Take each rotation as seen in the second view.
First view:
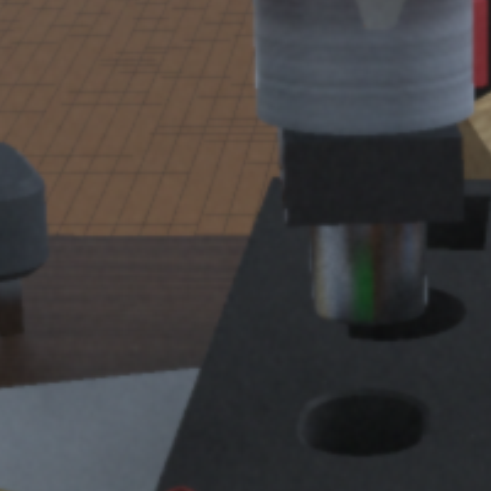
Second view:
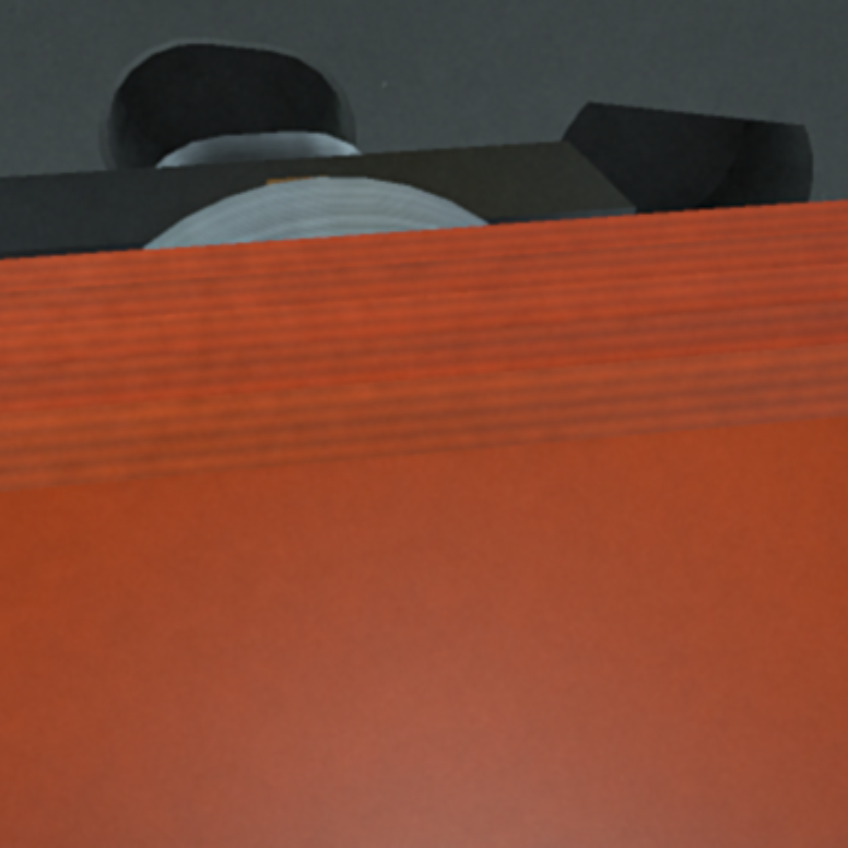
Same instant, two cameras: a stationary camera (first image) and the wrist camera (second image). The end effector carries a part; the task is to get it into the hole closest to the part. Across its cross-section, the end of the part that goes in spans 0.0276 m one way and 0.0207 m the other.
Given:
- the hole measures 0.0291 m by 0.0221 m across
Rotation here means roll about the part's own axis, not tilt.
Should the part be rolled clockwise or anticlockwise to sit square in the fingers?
Anticlockwise
